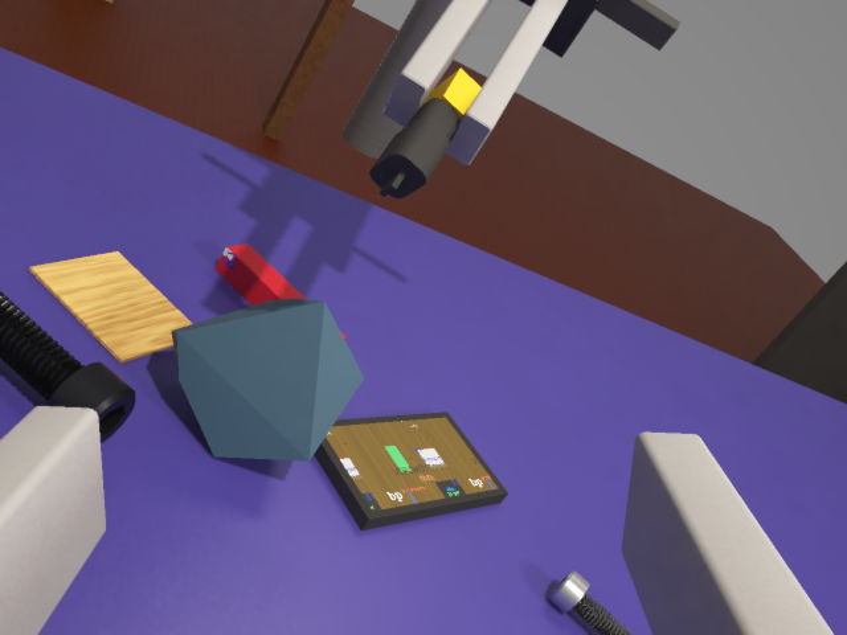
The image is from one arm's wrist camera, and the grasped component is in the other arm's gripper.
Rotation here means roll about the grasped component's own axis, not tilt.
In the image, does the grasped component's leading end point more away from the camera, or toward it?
Toward
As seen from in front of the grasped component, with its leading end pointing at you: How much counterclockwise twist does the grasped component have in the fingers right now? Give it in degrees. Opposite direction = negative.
-16
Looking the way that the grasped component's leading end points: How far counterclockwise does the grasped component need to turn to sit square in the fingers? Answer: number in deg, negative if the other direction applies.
-16
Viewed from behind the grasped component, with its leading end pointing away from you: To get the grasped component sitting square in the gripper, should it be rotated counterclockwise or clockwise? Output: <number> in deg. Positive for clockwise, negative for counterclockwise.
16
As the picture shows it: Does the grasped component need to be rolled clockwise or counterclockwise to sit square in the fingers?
Counterclockwise
